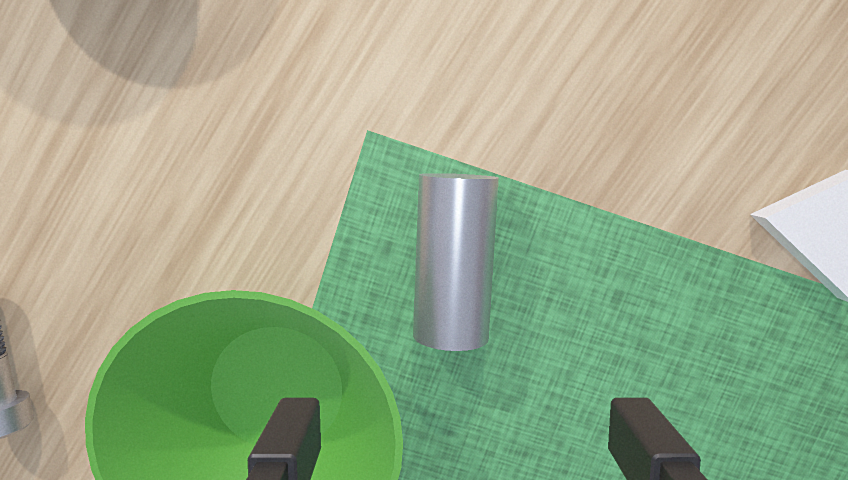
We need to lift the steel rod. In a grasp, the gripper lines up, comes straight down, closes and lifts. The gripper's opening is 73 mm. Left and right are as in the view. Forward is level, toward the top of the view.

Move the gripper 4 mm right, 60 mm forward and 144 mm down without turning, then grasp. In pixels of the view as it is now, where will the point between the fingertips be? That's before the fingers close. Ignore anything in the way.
[453, 163]

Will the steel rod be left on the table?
Yes.

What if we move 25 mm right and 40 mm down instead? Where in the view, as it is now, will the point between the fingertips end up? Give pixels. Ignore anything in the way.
[533, 362]

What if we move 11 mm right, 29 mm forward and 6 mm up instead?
[513, 324]
